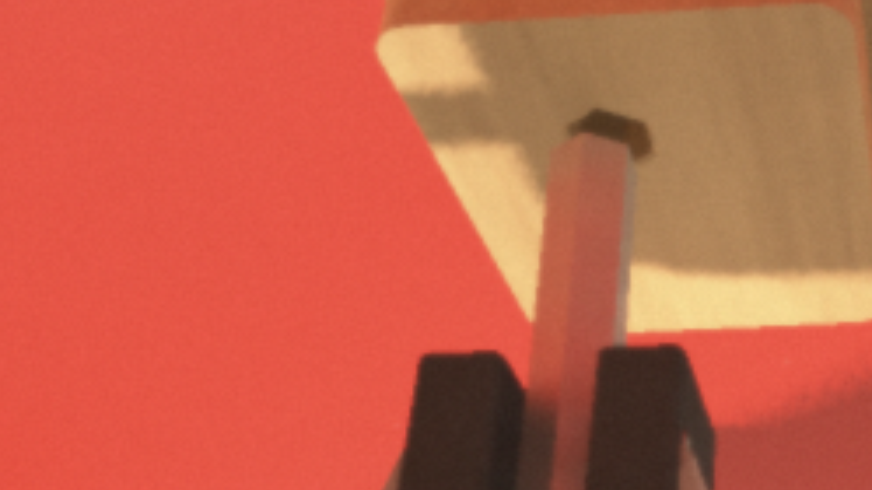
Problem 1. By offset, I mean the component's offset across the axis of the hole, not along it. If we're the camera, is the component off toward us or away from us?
toward us

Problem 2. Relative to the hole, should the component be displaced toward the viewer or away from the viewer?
Away from the viewer

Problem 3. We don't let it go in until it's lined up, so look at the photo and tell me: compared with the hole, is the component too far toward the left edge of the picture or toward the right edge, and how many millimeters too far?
Toward the left edge, 1.4 mm
